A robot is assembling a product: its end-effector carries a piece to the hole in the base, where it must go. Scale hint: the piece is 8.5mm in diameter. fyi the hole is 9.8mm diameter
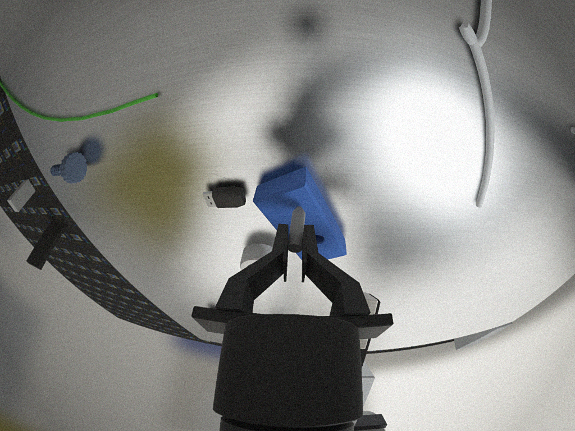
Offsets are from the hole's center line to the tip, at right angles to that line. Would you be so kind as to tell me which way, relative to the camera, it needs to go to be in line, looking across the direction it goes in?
Away from the camera
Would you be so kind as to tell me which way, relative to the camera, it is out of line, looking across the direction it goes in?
Toward the camera
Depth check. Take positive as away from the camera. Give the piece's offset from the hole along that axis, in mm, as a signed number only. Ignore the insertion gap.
-35.5
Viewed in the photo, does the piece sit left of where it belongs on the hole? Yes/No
Yes
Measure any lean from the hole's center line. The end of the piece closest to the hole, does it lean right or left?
It leans right.
